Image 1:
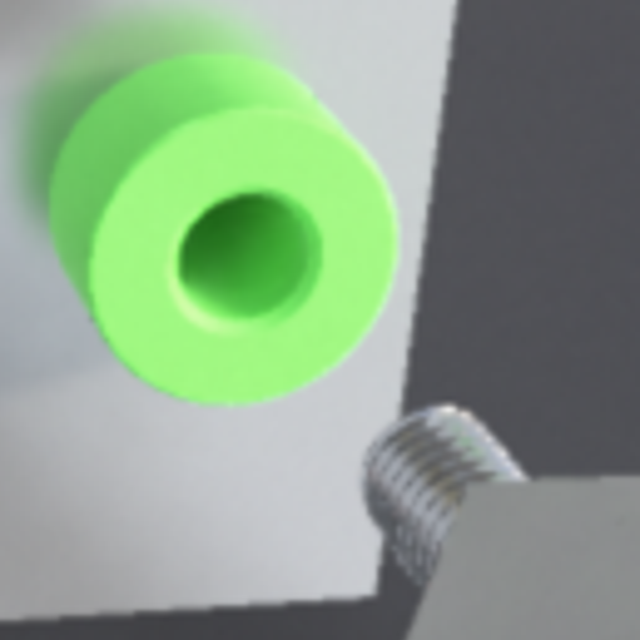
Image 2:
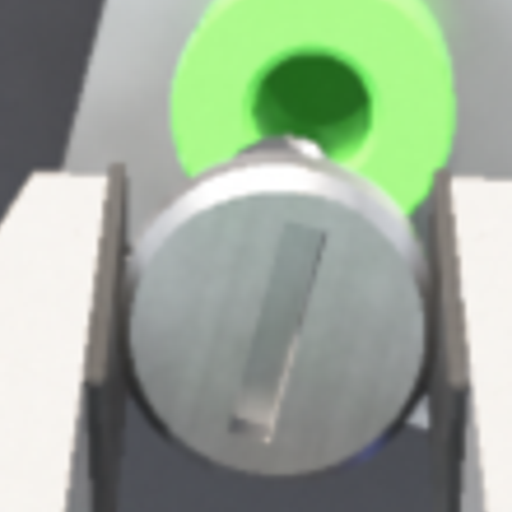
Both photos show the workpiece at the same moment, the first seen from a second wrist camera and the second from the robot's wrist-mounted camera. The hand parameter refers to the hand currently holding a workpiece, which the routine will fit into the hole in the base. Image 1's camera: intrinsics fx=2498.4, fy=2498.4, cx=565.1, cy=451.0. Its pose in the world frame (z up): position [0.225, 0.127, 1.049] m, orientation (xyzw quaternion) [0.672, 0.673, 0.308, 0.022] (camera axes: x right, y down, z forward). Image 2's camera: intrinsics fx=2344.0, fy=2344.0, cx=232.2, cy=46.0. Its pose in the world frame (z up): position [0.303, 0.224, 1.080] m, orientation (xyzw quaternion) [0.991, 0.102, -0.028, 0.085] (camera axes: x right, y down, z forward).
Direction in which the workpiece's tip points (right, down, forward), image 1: [-0.42, -0.48, 0.77]
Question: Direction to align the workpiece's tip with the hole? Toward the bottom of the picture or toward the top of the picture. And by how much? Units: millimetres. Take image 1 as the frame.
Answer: Down, 1.1 mm
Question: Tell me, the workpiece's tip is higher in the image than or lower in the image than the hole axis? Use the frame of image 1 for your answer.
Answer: Higher
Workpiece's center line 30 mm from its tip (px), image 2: (277, 293)
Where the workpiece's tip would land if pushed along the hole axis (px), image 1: (258, 247)
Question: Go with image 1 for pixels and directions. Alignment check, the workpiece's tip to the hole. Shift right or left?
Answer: Left
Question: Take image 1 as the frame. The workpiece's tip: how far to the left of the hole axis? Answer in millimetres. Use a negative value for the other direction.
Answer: -1.1
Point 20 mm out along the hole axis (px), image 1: (322, 366)
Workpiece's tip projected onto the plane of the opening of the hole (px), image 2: (301, 101)
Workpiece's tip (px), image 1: (424, 468)
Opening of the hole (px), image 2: (312, 114)
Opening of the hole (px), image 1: (246, 262)
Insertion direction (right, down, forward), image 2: [0.07, -0.16, 0.98]
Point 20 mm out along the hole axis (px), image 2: (302, 160)
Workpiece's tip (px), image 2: (278, 199)
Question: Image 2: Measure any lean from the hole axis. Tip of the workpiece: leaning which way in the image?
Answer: Left
